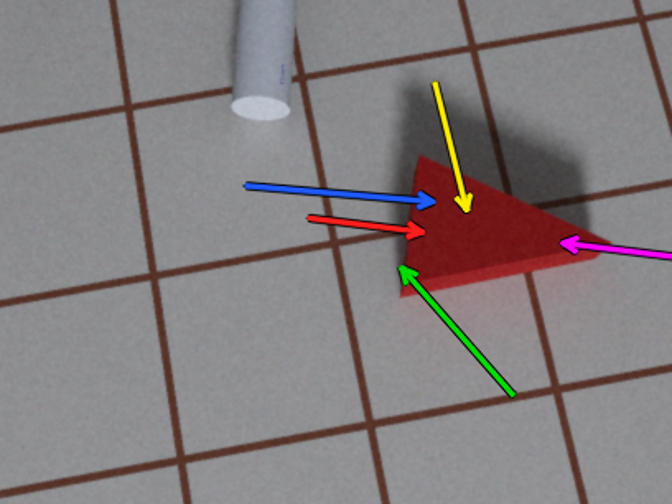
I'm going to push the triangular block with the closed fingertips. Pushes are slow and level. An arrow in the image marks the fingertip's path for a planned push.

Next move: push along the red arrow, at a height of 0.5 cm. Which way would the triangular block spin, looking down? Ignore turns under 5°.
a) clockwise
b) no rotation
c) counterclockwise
b
